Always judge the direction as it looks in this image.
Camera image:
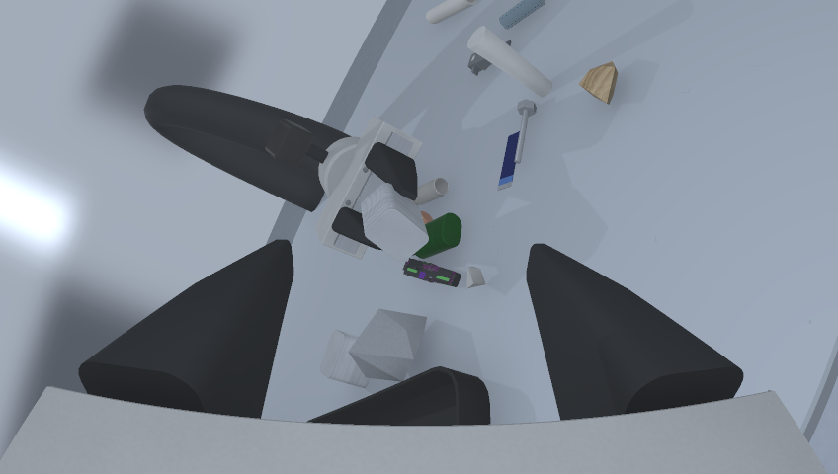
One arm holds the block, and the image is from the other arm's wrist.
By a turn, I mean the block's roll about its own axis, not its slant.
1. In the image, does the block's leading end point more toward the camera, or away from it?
toward
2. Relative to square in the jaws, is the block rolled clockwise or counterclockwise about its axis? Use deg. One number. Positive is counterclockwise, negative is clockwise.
-14
